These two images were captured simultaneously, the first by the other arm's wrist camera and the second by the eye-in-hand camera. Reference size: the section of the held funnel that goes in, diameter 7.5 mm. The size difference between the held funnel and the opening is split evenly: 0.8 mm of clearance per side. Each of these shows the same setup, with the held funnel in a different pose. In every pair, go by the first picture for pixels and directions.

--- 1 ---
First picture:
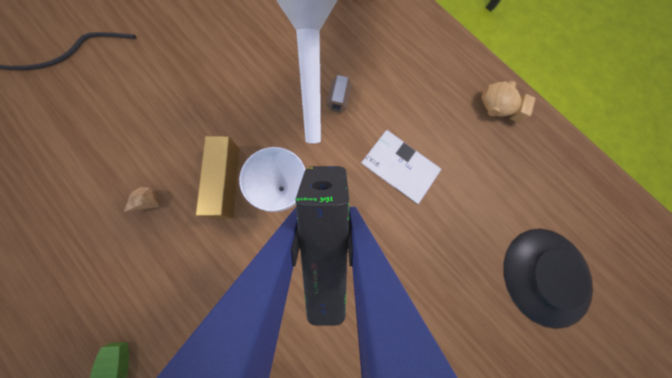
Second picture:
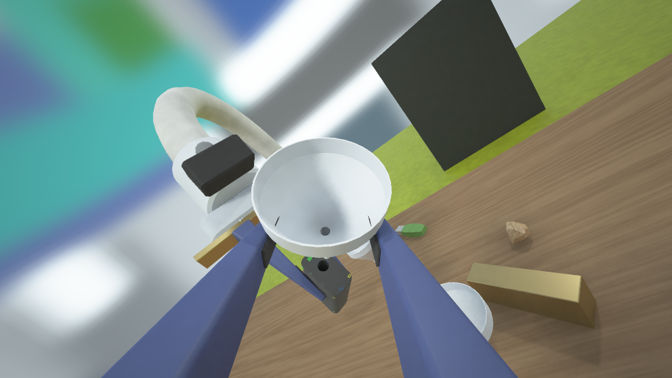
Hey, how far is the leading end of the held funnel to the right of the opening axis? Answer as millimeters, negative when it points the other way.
-3

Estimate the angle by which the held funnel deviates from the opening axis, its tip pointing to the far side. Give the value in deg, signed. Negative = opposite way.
0.0

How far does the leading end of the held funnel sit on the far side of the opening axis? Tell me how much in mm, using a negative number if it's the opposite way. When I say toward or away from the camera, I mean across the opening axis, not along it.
2
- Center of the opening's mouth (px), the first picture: [322, 185]
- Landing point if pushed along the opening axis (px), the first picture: [315, 183]
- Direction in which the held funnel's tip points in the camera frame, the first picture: [0.00, 0.89, 0.45]

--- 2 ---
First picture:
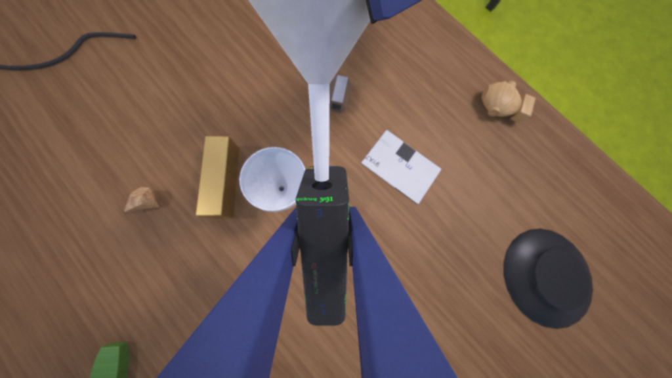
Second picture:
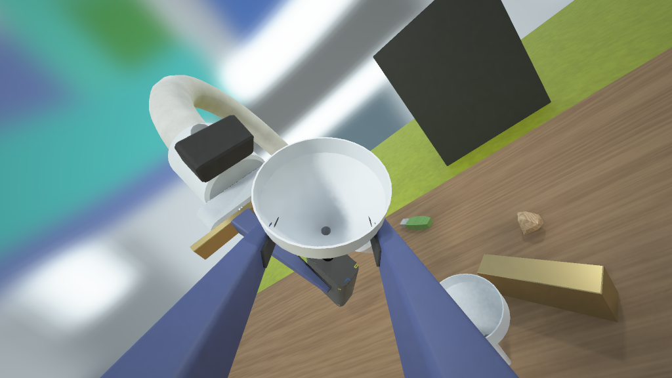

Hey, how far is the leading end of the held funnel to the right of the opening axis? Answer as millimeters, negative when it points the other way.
0

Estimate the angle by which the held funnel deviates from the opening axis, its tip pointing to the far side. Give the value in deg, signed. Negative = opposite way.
0.0

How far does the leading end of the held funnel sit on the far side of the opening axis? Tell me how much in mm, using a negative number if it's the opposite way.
0
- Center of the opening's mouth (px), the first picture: [322, 185]
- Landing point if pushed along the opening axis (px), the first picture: [322, 185]
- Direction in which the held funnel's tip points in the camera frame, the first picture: [0.00, 0.89, 0.45]

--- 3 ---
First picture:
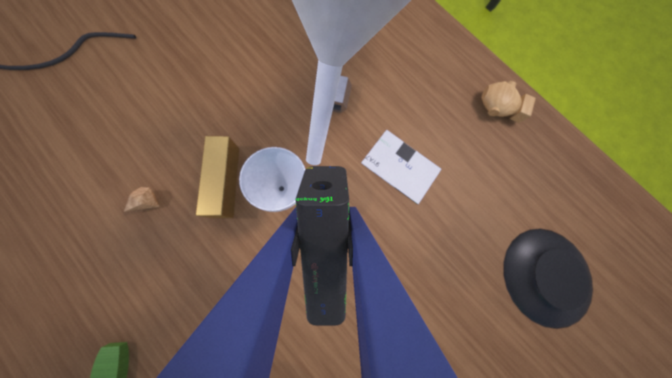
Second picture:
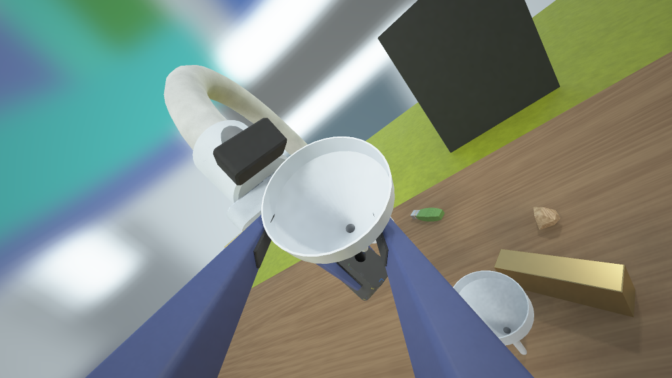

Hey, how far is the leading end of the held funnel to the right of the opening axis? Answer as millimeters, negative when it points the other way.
-3

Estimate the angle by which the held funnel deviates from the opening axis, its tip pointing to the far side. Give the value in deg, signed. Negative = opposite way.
15.7

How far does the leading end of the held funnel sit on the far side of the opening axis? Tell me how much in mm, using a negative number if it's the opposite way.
0
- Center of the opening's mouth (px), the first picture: [322, 185]
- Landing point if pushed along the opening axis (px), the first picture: [314, 185]
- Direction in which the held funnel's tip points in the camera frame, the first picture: [-0.21, 0.73, 0.65]

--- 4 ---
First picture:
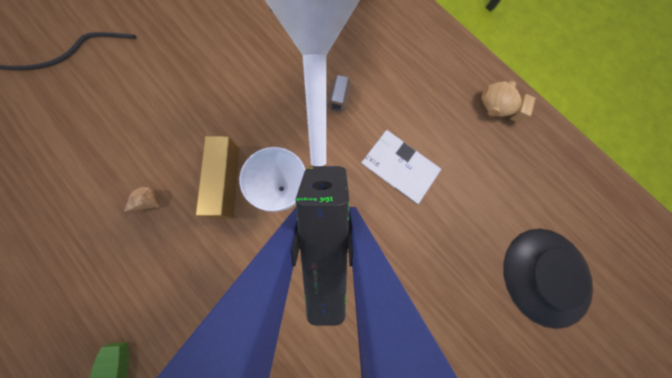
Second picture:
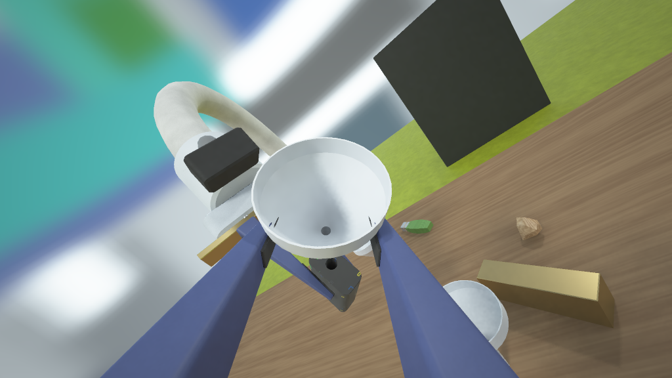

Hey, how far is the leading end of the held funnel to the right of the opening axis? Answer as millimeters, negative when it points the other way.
-1

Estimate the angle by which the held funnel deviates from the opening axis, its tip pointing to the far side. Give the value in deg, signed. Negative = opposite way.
0.0

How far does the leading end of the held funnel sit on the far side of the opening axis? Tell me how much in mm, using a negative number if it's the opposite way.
-4
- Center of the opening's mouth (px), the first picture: [322, 185]
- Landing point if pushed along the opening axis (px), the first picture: [319, 189]
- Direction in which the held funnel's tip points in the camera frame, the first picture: [0.00, 0.89, 0.45]

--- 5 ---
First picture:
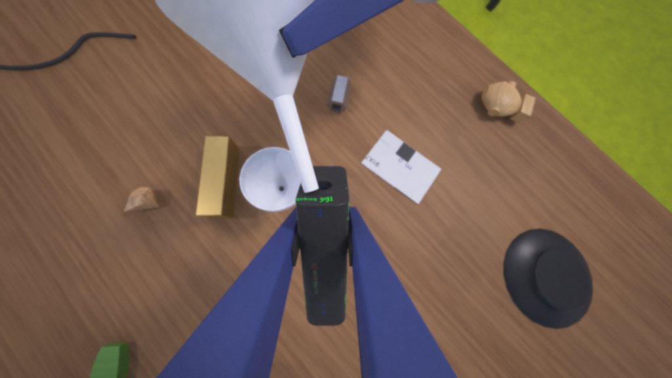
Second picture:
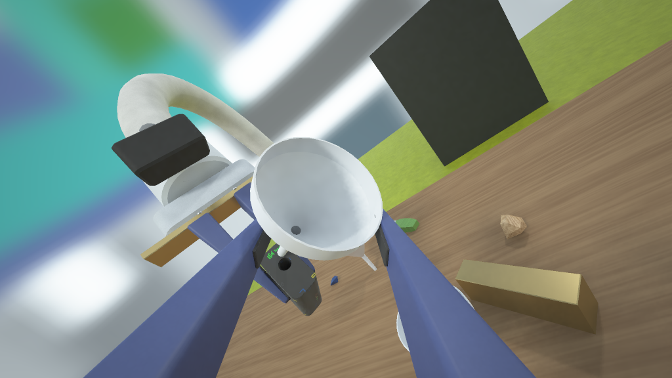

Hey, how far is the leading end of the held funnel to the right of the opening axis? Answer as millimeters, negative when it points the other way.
-4

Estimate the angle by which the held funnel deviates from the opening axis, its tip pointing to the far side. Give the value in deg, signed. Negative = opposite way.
-19.6

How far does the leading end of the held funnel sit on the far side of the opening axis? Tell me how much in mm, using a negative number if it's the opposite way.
-7
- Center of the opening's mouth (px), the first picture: [322, 185]
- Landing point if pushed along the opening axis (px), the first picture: [311, 193]
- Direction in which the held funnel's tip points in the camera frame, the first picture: [0.28, 0.95, 0.15]

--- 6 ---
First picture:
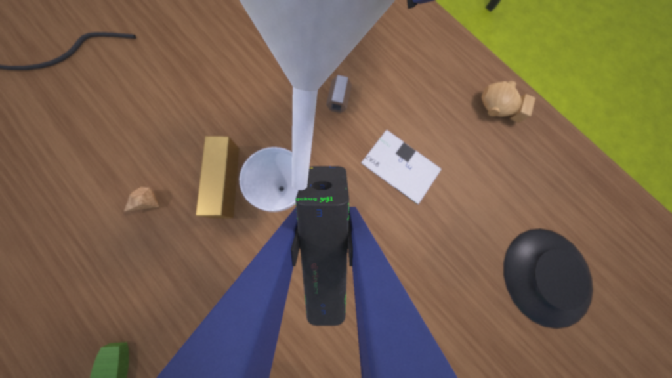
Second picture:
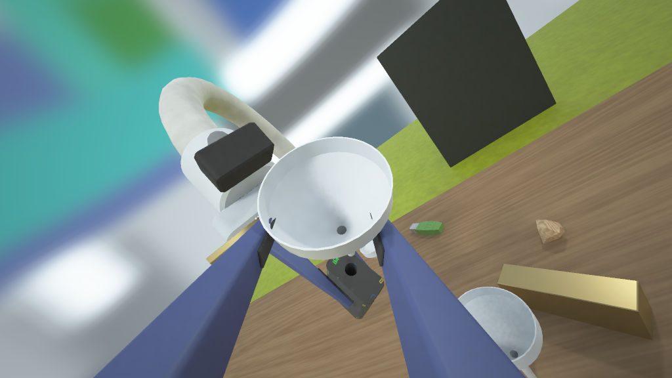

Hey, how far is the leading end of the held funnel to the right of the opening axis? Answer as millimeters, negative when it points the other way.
-9

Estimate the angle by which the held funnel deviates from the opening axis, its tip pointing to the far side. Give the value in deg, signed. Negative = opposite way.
9.4

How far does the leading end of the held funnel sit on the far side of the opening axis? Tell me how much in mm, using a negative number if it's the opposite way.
-6
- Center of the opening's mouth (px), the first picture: [322, 185]
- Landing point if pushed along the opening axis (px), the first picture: [300, 193]
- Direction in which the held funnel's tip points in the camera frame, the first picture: [-0.14, 0.81, 0.57]
